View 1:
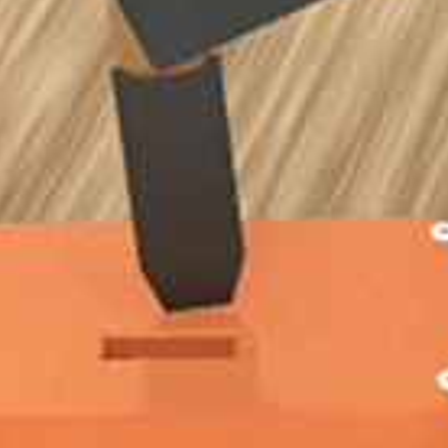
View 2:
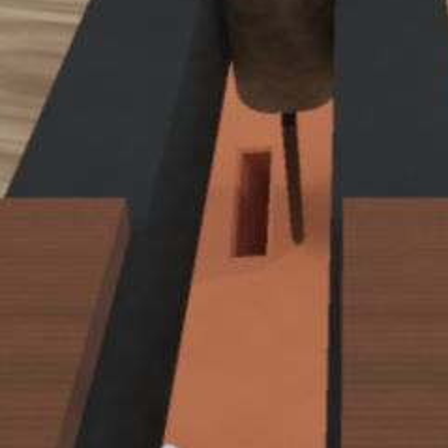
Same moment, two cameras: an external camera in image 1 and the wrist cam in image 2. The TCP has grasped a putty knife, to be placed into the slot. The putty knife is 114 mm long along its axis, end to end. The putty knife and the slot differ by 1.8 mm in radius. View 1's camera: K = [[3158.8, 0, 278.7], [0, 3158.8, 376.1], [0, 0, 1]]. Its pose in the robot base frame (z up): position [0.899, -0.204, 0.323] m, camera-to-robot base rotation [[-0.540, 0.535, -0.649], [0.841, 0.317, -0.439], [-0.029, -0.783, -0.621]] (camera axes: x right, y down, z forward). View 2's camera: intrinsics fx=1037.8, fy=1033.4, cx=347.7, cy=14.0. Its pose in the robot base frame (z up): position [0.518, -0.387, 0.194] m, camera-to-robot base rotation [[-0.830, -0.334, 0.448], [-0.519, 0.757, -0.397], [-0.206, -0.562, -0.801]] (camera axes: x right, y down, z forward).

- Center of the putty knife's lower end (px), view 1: (198, 307)
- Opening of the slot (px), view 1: (169, 344)
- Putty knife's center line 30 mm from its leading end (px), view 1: (173, 122)
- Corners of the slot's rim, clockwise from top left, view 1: (104, 333), (235, 331), (234, 354), (102, 357)
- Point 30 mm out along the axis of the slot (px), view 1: (158, 178)
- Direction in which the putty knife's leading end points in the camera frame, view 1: [0.11, 0.89, 0.44]
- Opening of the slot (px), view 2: (252, 200)
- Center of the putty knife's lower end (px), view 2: (297, 217)
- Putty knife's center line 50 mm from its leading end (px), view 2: (283, 31)
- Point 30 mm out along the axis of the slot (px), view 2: (196, 117)
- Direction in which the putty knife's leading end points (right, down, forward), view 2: [0.00, 0.64, 0.77]
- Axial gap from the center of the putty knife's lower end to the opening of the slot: 0.5 mm
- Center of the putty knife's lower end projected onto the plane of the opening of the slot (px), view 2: (298, 219)
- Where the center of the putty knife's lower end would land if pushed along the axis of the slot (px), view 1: (198, 310)

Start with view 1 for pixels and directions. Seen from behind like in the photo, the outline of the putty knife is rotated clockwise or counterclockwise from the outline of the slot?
counterclockwise

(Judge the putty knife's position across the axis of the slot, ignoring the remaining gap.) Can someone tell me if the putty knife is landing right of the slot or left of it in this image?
It's landing right of it.

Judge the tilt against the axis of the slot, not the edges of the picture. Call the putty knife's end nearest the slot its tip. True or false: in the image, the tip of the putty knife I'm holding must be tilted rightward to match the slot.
False

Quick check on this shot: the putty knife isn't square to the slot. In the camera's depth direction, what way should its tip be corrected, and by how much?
Away from the camera, 12.2°

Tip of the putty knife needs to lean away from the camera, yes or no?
Yes

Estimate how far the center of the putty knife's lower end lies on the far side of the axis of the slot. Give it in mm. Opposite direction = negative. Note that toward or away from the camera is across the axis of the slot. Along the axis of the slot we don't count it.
7.8

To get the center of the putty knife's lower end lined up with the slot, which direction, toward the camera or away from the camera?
Toward

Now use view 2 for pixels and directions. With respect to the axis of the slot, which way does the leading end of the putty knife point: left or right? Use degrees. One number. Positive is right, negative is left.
-11.9
